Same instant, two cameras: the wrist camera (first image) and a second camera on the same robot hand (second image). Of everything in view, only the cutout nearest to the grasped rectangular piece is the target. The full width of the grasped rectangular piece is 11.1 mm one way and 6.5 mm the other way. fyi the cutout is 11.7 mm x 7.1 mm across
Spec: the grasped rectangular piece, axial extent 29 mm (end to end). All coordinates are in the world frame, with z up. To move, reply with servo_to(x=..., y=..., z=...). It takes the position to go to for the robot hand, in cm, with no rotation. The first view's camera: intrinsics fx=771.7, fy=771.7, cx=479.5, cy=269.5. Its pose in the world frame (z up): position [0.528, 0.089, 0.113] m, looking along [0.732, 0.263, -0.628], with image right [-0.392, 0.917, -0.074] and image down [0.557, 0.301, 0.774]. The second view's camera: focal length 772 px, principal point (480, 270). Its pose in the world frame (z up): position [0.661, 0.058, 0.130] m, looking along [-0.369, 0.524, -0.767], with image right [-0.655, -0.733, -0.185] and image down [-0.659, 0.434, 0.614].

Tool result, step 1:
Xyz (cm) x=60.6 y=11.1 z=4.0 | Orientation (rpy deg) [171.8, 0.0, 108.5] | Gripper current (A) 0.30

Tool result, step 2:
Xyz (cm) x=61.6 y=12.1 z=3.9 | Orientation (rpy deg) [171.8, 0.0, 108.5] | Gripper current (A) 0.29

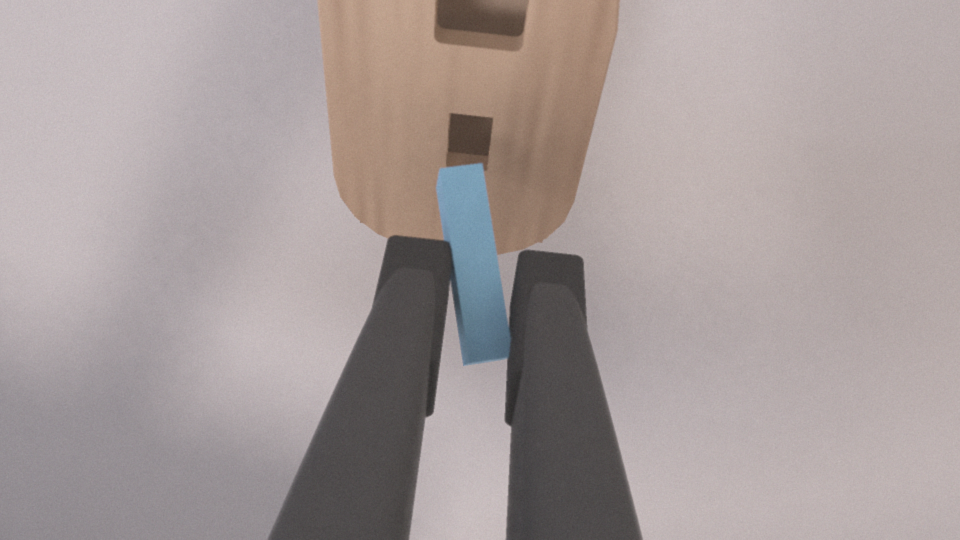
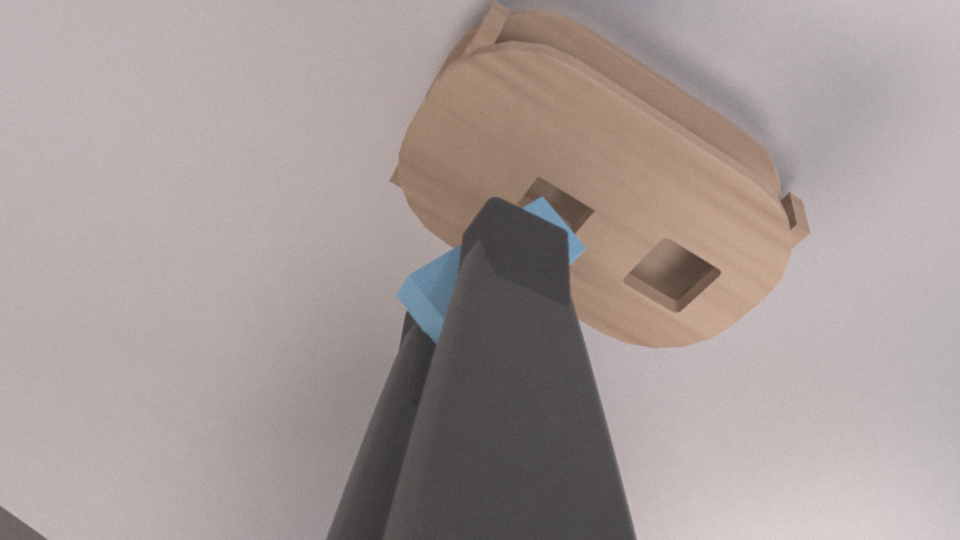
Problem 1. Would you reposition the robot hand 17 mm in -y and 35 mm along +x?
servo_to(x=65.1, y=10.4, z=3.9)
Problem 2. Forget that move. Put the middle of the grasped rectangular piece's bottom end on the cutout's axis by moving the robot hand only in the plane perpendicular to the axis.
servo_to(x=61.6, y=12.2, z=3.9)
